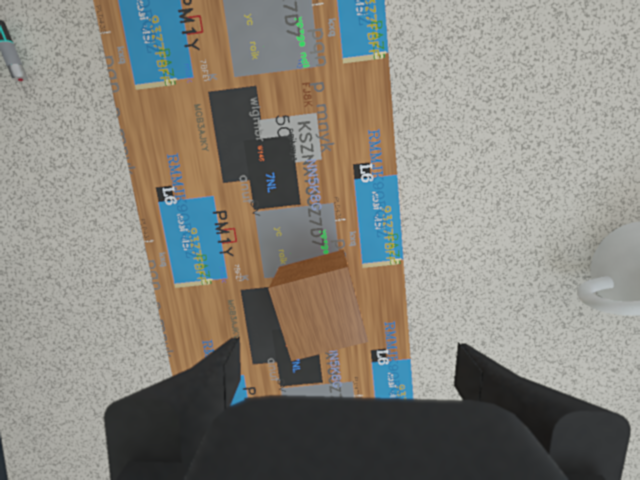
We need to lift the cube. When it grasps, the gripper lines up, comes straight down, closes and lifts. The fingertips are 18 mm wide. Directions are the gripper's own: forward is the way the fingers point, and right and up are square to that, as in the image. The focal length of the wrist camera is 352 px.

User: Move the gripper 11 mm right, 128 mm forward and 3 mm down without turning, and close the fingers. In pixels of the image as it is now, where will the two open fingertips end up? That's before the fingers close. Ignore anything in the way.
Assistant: [296, 273] and [407, 275]

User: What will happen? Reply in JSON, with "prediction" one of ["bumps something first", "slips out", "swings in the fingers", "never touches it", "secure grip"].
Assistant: {"prediction": "bumps something first"}
